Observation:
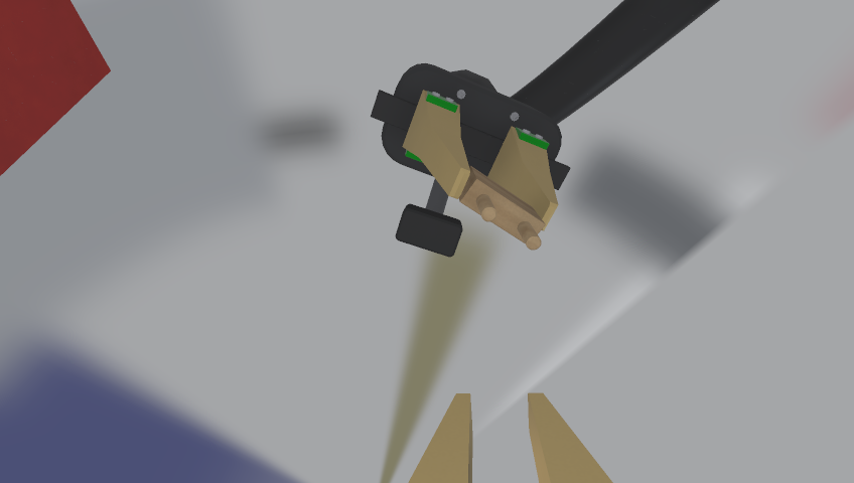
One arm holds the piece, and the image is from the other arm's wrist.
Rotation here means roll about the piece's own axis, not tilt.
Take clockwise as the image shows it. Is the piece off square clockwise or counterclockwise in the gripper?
clockwise
